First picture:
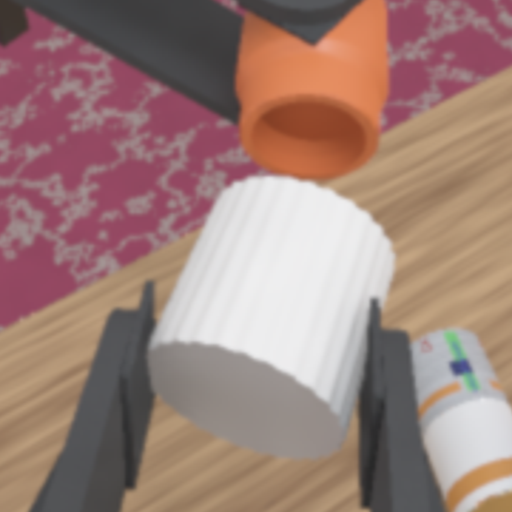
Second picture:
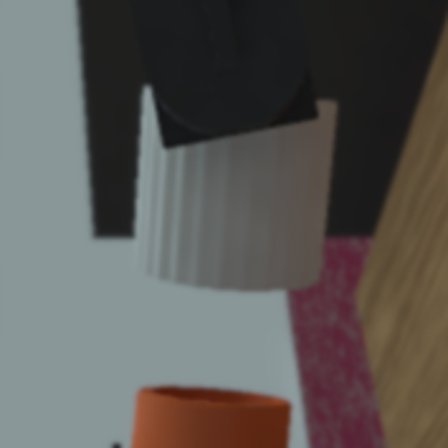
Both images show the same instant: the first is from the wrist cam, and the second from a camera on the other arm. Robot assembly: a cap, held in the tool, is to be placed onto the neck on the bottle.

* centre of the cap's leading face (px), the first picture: (302, 239)
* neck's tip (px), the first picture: (308, 139)
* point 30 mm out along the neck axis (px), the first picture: (300, 284)
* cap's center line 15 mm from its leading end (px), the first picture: (273, 316)
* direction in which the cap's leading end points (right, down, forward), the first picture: [0.32, -0.65, 0.69]
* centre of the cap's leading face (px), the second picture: (227, 269)
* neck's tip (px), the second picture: (214, 395)
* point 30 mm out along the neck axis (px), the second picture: (231, 218)
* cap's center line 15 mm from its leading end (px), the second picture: (233, 182)
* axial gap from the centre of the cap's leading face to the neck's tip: 21 mm
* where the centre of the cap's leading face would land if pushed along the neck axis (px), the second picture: (215, 395)
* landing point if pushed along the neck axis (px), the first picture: (308, 140)

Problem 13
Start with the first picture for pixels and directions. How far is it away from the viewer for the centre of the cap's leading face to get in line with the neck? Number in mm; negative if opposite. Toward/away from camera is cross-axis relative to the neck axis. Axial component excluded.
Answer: 0

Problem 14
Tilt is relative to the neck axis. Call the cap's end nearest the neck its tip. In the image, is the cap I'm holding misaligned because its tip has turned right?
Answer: Yes

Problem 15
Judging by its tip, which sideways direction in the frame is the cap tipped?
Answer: Right
